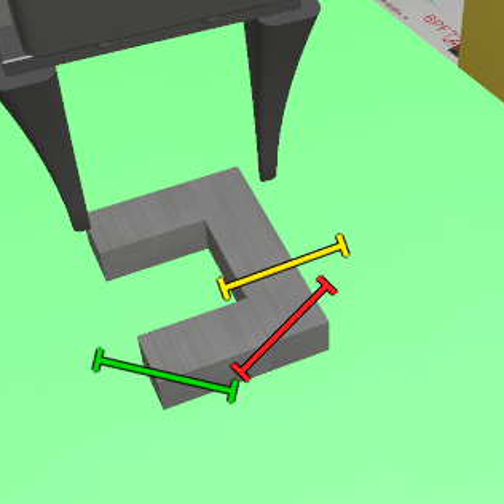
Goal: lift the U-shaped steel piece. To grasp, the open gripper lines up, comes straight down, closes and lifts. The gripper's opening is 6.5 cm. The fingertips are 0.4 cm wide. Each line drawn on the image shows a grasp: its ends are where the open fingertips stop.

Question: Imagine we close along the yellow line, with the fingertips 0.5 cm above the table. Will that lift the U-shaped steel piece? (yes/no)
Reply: yes
